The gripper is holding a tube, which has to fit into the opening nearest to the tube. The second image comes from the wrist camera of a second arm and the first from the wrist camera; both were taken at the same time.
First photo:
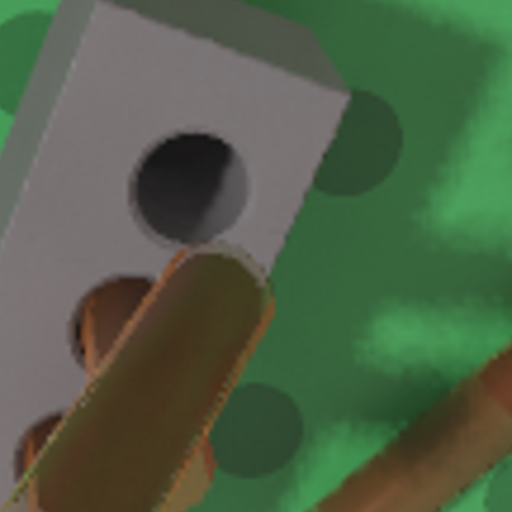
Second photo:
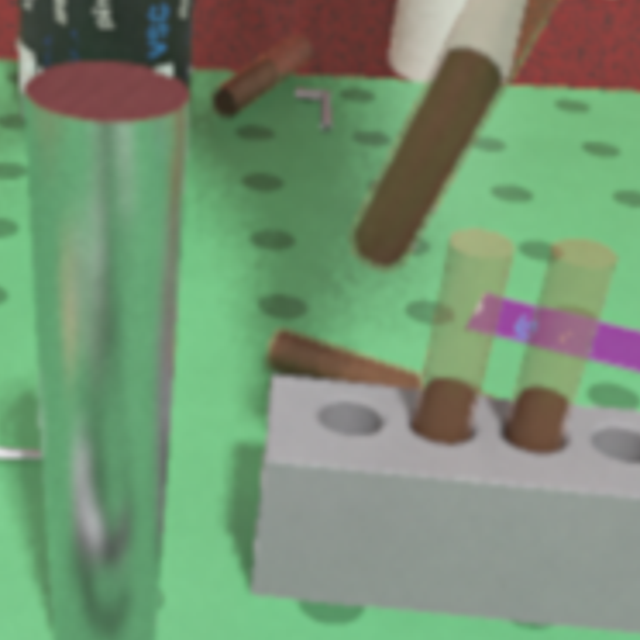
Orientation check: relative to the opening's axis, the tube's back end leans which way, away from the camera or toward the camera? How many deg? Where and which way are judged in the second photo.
toward, 17°
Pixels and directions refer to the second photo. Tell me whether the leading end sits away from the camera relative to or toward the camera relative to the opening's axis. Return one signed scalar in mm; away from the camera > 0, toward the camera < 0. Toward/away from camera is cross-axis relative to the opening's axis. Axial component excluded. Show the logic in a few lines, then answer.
The second photo: leading end at [376, 250], opening at [351, 415]
The first photo: leading end at [220, 291], opening at [193, 191]
Let g be the gap along the axis, d the offset away from the second photo's camera, and s the offset to the right in the second photo
s ≈ -0.3 mm
In the second photo it looks 30.6 mm out along the axis: 0.85 g + 0.53 d = 30.6
In the first photo it looks -0.5 mm across the axis (right is positive): 0.7 d - 0.71 s = -0.5
Solving: g = 36.6 mm, d = -1.0 mm
Answer: -1.0
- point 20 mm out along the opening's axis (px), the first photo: [210, 245]
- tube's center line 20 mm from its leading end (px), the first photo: [163, 382]
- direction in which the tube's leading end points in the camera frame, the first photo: [0.37, -0.52, 0.77]
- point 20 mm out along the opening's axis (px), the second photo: [365, 328]
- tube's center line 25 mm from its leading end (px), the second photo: [433, 144]
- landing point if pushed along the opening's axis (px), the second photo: [349, 417]
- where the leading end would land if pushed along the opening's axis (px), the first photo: [186, 185]
